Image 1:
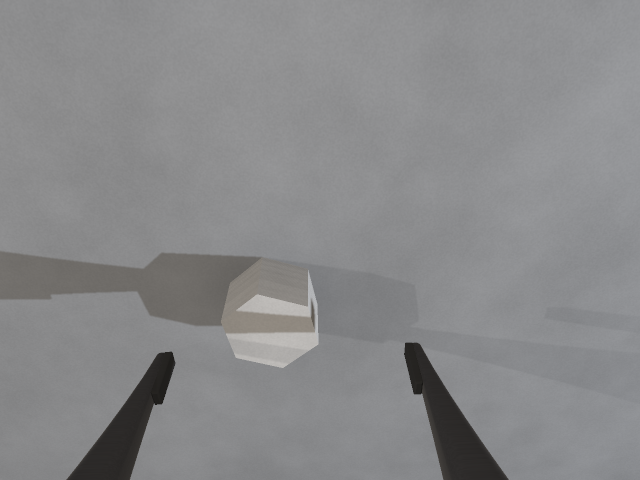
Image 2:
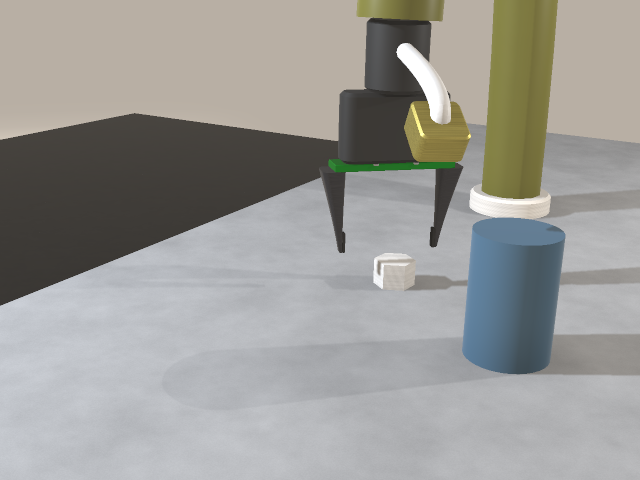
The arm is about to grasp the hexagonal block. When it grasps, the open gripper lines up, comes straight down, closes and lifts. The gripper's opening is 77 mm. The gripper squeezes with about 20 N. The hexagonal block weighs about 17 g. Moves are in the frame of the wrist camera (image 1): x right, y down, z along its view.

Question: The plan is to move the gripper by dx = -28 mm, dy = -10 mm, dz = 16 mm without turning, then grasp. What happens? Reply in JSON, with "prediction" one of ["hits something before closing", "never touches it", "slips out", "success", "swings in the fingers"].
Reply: {"prediction": "success"}

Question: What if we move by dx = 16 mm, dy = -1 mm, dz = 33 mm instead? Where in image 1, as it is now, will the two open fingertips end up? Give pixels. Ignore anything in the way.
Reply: (238, 334) and (428, 326)

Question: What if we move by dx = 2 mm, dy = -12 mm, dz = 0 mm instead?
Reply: (181, 320) and (411, 311)

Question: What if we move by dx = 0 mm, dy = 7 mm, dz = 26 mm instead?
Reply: (195, 357) and (392, 350)

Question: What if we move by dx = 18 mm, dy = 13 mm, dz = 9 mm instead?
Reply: (233, 387) and (450, 378)

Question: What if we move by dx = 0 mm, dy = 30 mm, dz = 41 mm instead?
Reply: (204, 403) and (386, 396)

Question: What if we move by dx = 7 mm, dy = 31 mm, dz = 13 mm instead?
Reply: (204, 433) and (416, 425)
